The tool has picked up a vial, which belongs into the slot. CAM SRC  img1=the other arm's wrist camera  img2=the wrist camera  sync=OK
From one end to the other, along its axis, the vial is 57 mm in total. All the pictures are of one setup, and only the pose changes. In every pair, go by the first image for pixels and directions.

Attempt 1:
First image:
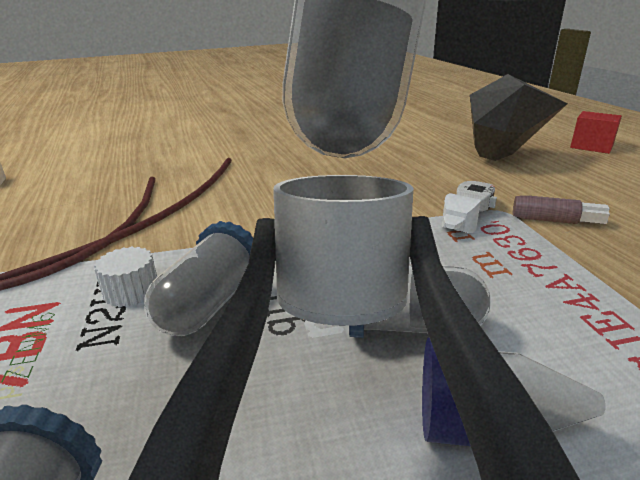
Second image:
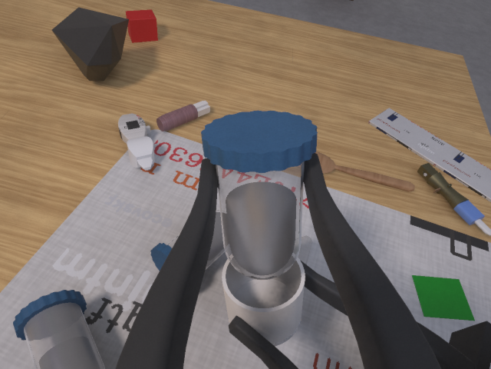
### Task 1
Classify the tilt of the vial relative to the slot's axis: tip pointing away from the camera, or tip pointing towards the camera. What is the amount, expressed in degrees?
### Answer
Towards, 6°
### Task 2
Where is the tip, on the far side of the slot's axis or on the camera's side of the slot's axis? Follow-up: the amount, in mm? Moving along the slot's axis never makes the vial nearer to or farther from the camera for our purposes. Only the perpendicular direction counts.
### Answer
Camera's side, 2 mm

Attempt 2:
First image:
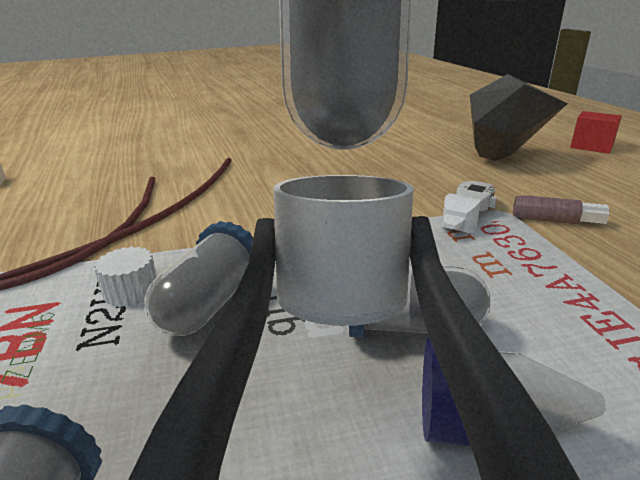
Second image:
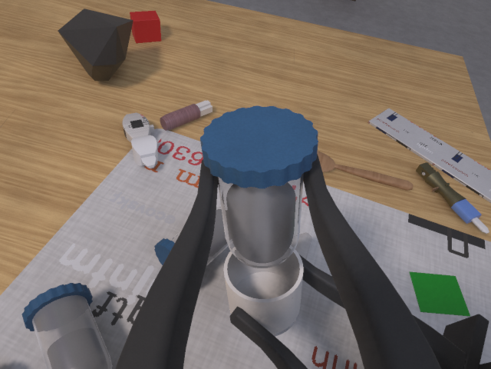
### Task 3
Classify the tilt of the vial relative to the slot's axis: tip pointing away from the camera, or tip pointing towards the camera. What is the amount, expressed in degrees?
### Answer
0°
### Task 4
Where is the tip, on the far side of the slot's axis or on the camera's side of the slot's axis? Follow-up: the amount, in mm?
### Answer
0 mm

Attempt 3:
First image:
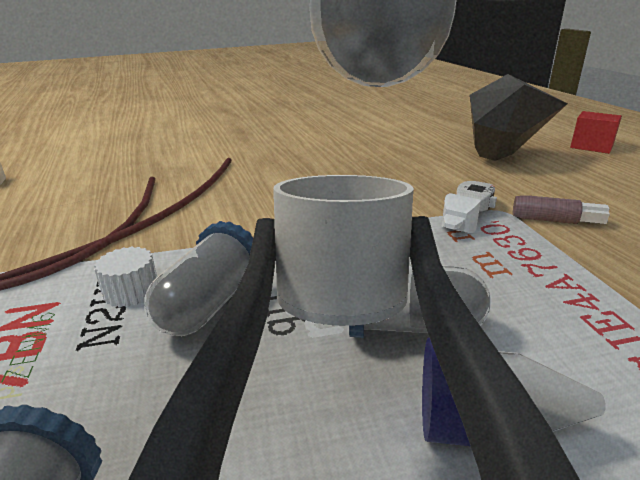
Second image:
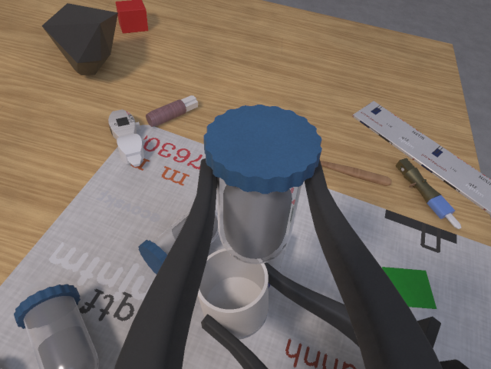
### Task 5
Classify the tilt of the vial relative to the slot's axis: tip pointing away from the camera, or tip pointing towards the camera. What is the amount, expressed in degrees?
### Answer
Away, 4°
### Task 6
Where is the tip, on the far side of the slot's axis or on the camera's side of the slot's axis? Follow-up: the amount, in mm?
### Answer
Camera's side, 8 mm

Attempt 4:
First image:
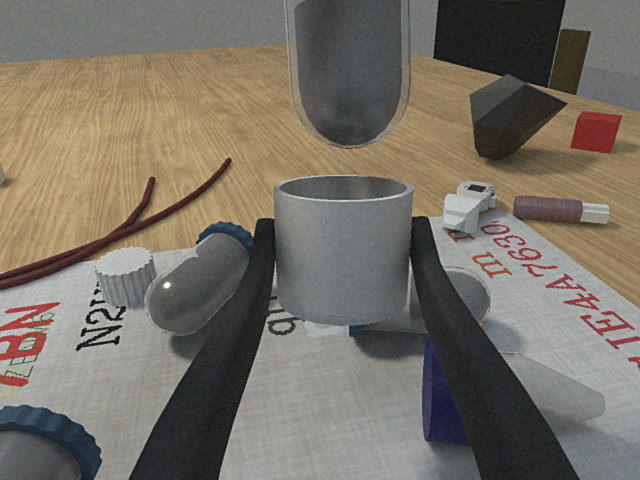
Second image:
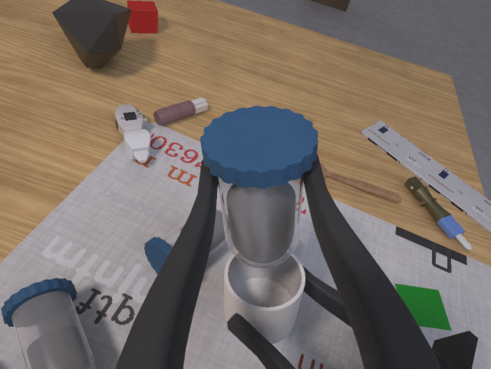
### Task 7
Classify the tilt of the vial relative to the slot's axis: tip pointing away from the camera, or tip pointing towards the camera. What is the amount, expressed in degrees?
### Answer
Towards, 4°
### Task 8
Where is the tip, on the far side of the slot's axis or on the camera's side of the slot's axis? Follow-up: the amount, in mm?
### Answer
Far side, 3 mm

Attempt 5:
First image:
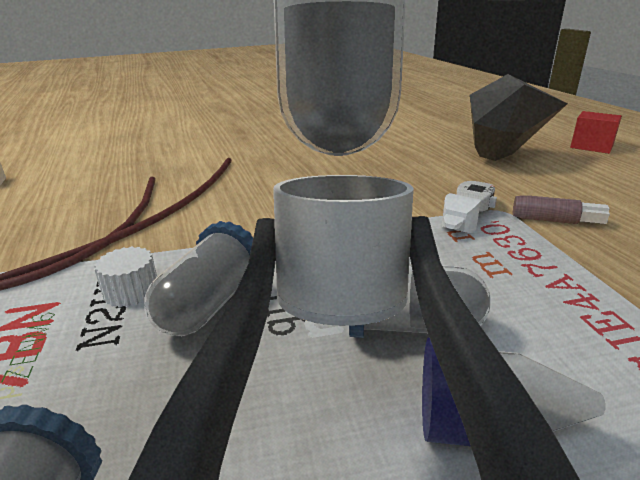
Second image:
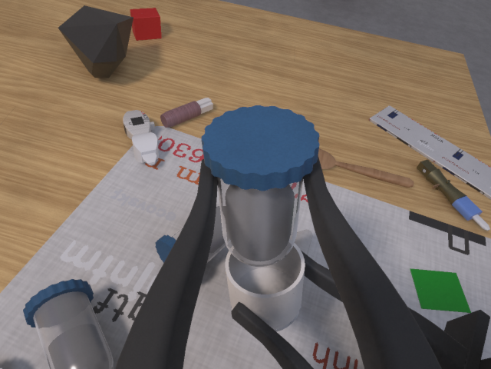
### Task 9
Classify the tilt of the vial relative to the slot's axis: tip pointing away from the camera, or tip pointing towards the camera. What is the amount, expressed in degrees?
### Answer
Away, 2°
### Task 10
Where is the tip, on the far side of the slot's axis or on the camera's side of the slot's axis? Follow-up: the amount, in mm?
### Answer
Far side, 2 mm
